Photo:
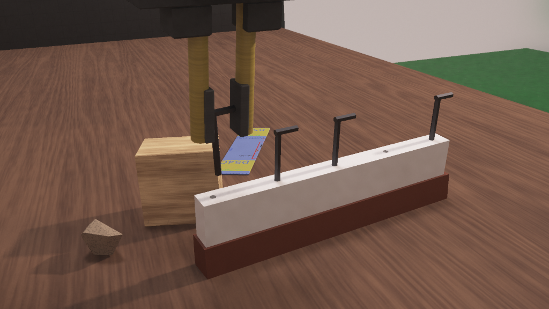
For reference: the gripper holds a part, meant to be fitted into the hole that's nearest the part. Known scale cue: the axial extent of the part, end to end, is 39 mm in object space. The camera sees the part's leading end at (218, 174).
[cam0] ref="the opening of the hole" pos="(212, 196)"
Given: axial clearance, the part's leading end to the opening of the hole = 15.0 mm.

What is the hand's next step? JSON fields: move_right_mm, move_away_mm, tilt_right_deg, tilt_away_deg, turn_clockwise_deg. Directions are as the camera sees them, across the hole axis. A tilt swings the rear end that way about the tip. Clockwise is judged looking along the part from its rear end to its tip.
{"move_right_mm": -3.7, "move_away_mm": 1.1, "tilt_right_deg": 3, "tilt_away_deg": -1, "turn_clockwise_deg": 0}
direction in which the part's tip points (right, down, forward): [0.03, 0.90, 0.43]
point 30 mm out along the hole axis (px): (210, 150)
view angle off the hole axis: 59°
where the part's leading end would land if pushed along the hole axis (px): (219, 197)
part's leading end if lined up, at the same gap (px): (211, 174)
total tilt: 3°
